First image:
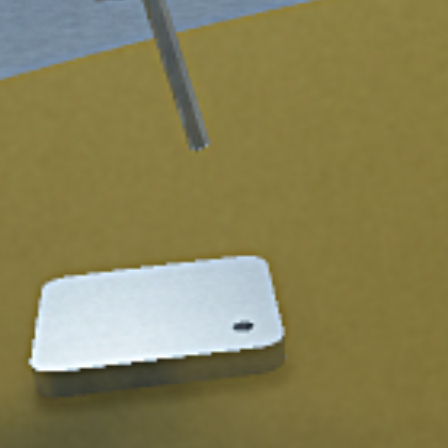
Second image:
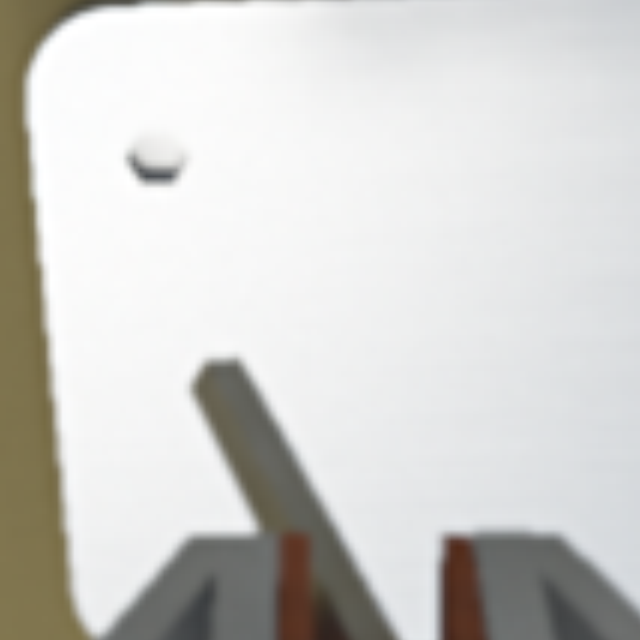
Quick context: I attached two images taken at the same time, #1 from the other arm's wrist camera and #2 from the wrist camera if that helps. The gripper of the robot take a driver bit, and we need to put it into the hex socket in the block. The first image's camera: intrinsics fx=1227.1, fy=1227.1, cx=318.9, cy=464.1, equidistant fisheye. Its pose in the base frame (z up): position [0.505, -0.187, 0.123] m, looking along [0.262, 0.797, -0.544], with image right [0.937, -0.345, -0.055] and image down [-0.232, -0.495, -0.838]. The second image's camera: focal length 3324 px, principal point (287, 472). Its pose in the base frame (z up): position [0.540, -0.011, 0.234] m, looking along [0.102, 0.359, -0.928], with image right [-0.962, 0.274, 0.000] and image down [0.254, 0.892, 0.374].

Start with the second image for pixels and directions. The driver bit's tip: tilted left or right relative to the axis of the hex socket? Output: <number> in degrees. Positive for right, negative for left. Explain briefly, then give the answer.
Tip at (221, 384)
30 mm back along its center line: (322, 575)
If it were straight, that would be at (210, 582)
The difference has a component of 110.7 px right
At about 18.89 px/mm, that's 110.7 / 18.89 = 5.9 mm
Its back end leans asin(5.9 / 30) = 11° that way, so its tip points left
Final answer: -11
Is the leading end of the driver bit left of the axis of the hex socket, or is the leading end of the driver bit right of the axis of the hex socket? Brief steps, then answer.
Tip at (221, 384), hex socket at (156, 158)
Gap along the axis ≈ 42.4 mm
Pushed straight in, it lands at (232, 181)
Its miss has a component of 77.0 px right
Scale that way ≈ 13.72 px/mm
Offset = 77.0 / 13.72 = 5.6 mm
Final answer: Right
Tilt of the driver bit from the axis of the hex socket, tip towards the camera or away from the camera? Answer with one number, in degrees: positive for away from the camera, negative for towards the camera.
1
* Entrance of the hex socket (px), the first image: (242, 326)
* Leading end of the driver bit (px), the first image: (200, 147)
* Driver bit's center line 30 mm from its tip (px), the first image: (158, 15)
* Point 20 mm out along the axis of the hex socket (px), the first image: (235, 244)
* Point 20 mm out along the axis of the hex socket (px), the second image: (146, 243)
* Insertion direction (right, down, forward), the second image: [0.00, -0.37, 0.93]
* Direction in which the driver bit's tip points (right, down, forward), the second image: [-0.20, -0.36, 0.91]
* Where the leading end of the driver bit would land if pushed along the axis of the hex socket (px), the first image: (218, 325)
